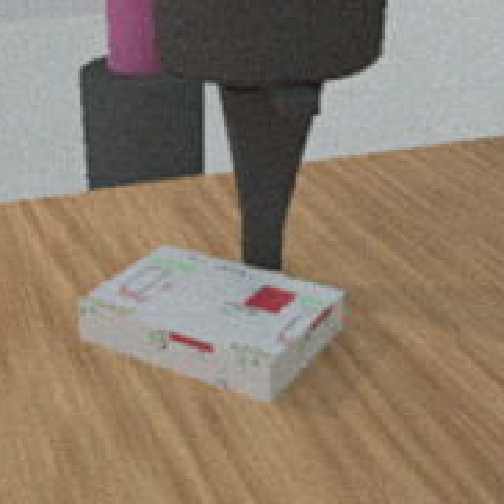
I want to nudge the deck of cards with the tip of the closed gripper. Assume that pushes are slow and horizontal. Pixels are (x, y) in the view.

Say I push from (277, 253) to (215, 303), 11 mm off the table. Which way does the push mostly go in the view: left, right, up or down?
left

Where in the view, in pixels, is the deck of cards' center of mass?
(210, 315)

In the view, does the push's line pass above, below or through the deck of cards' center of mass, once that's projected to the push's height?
Through it

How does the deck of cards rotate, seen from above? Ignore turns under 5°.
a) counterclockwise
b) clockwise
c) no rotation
c
